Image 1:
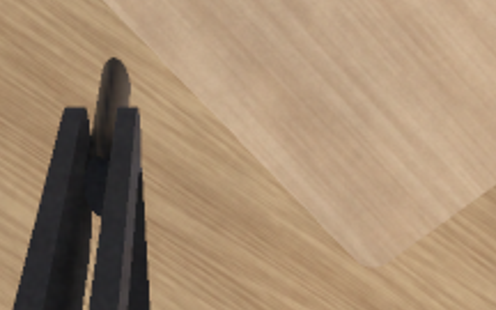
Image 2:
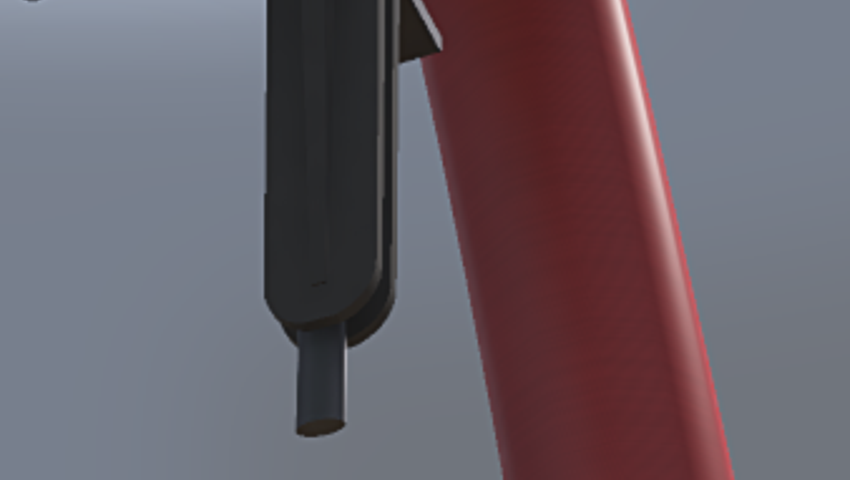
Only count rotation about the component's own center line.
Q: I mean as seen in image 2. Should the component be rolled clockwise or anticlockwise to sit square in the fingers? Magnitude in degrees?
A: anticlockwise, 3°
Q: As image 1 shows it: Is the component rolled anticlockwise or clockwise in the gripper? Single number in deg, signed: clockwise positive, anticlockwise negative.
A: -3
